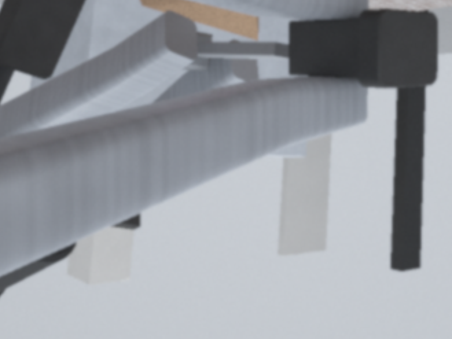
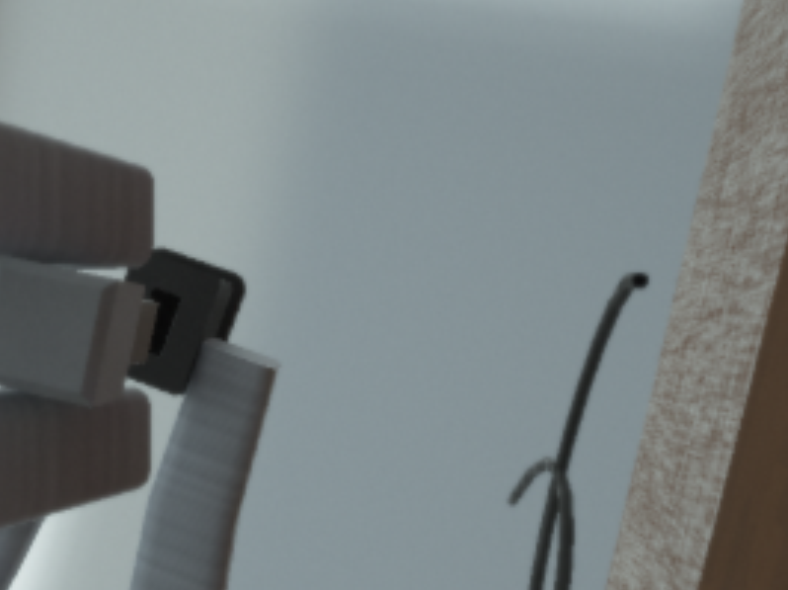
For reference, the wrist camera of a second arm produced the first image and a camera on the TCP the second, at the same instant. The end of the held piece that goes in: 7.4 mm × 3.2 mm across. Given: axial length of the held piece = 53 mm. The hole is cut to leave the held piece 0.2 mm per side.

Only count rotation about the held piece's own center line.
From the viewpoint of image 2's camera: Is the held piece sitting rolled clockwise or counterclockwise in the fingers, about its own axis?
Clockwise
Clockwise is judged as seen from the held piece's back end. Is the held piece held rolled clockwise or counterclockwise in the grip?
Clockwise
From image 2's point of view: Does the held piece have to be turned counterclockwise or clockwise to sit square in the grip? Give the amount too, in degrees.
Counterclockwise, 11.3 degrees
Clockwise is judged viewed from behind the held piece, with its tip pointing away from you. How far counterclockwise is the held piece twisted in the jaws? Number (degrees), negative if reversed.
-11.3
